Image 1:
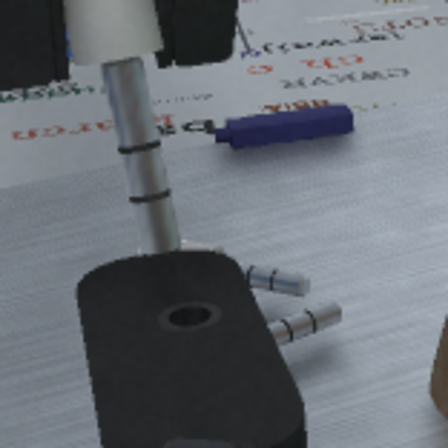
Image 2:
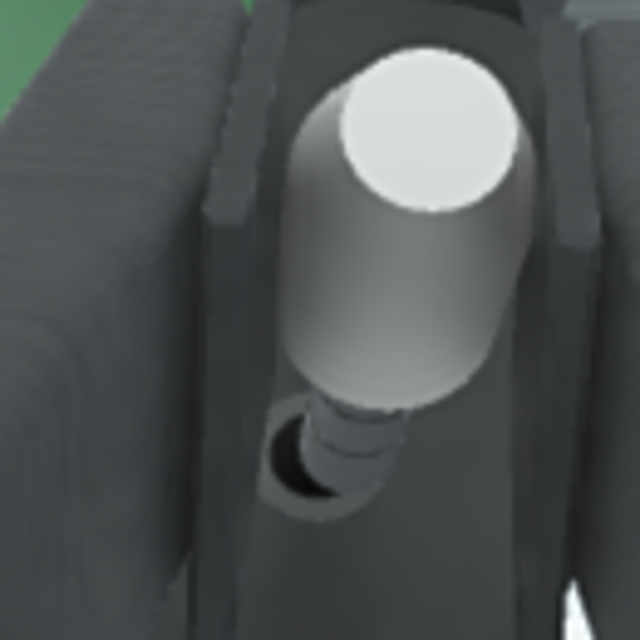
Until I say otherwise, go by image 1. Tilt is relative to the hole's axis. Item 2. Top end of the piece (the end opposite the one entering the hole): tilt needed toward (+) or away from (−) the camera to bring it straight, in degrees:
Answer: 10.1°

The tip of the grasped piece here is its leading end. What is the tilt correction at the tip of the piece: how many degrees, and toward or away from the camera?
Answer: 10.1° away from the camera

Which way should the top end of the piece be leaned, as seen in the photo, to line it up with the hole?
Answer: Right

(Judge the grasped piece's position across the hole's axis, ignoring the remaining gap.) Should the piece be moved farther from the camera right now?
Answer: No

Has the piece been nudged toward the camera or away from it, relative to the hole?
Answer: Away from it

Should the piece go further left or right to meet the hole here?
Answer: right

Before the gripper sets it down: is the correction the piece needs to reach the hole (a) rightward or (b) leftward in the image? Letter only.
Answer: a
